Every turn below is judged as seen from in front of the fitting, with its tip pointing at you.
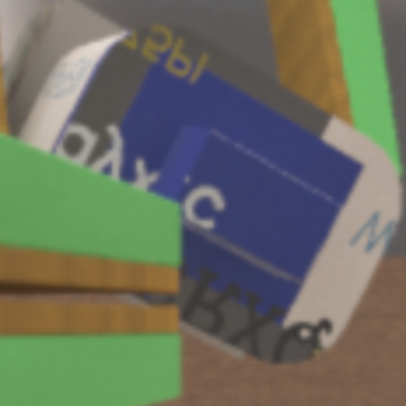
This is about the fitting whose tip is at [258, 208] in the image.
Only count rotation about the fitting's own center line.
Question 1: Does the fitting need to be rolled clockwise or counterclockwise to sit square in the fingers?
counterclockwise
